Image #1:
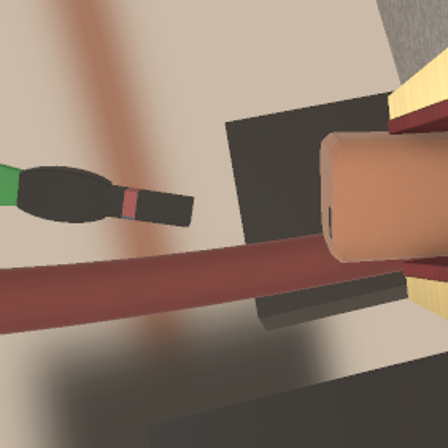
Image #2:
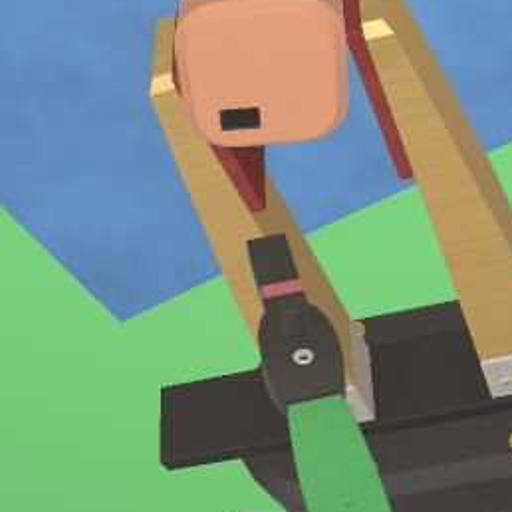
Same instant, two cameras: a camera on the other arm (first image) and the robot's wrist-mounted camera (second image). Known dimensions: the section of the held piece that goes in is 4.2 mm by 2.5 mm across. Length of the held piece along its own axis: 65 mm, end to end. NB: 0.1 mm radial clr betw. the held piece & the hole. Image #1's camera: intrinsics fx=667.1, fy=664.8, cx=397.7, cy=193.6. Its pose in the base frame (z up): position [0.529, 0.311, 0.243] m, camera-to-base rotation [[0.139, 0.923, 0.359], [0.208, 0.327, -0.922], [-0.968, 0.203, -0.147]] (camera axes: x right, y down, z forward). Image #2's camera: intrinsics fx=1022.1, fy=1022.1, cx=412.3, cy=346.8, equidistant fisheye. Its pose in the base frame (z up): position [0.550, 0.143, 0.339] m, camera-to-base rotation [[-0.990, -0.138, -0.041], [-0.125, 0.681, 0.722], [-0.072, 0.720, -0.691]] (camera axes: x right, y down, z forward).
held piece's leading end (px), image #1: (191, 212)
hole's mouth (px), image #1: (330, 222)
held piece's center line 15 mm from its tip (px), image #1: (83, 196)
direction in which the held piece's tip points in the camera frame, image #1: [0.96, 0.15, 0.22]
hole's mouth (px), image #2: (240, 119)
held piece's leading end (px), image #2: (266, 245)
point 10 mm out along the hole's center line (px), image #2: (237, 170)
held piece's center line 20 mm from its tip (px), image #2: (307, 380)
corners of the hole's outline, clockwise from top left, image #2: (220, 111), (257, 108), (259, 126), (223, 129)
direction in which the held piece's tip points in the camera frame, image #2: [-0.29, -0.69, 0.67]
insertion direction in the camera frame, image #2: [-0.10, -0.74, 0.67]
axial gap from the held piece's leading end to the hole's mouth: 21 mm
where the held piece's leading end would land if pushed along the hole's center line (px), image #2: (267, 130)
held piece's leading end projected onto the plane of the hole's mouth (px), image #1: (331, 205)
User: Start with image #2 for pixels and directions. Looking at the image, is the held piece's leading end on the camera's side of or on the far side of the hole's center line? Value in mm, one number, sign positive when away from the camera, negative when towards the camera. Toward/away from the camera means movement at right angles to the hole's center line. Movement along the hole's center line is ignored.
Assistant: 2
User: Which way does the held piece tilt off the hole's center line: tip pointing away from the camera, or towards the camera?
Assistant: away
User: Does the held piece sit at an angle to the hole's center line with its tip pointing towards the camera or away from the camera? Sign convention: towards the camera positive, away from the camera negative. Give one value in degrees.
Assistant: -3
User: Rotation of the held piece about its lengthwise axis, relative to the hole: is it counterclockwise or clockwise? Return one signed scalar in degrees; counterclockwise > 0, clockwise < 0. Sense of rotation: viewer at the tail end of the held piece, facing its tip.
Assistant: 0
